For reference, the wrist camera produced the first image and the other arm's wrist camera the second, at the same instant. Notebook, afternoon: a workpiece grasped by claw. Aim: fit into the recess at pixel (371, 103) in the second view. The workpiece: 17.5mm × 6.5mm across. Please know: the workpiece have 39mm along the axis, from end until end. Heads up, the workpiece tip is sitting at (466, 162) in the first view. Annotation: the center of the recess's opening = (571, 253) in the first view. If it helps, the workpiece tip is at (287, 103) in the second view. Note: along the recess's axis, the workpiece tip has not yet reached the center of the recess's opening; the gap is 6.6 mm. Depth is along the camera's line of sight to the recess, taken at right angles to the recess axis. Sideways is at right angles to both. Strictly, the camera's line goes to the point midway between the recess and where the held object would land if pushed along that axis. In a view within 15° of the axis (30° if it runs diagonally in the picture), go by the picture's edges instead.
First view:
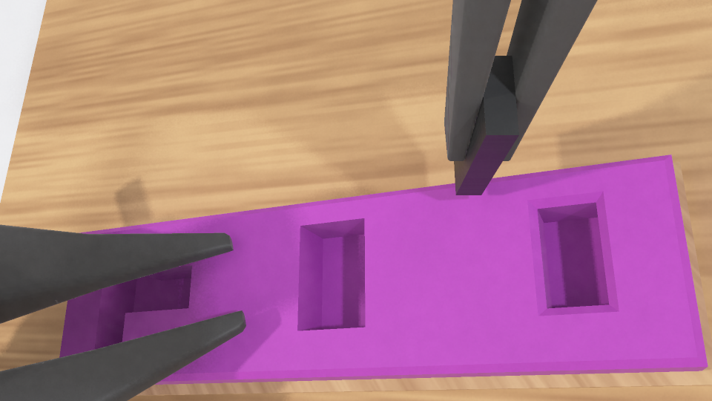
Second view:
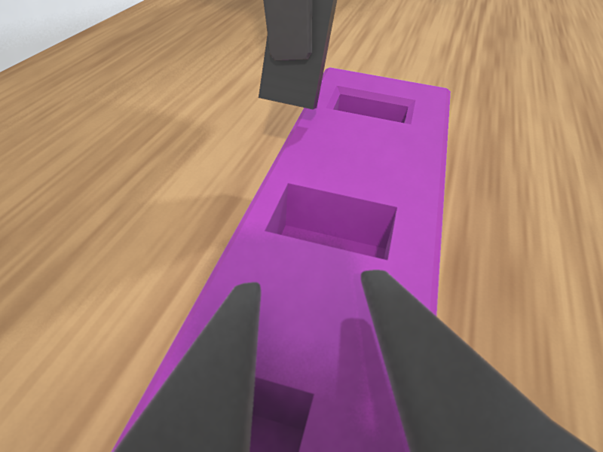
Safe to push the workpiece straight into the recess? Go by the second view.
No. Swing the workpiece's top 5 degrees left and 22 degrees toward the camera, pivoting on its leading end. Move the workpiece 27.5 mm right and 18.4 mm away from the camera. Then guide it straight in.
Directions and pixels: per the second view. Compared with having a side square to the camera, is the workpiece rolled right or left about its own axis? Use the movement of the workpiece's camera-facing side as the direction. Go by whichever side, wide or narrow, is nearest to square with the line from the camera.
Left
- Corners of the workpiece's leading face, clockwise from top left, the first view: (452, 131), (477, 131), (481, 195), (455, 195)
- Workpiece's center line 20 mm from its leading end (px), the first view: (481, 131)
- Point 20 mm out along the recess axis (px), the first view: (562, 232)
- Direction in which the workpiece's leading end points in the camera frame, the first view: [-0.01, 0.31, 0.95]
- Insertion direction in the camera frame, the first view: [0.37, 0.30, 0.88]
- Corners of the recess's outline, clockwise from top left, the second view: (340, 88), (409, 101), (405, 120), (332, 106)
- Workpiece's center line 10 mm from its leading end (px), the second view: (293, 69)
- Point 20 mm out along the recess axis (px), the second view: (382, 46)
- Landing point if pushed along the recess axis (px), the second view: (286, 121)
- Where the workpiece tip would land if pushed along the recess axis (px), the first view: (472, 171)
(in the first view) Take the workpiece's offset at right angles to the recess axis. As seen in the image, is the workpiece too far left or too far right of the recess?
Too far left
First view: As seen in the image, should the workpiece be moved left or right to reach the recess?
Right
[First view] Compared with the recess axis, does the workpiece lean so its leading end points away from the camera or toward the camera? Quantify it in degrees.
10 degrees away
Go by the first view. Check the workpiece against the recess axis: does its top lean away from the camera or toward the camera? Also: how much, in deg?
10 degrees toward
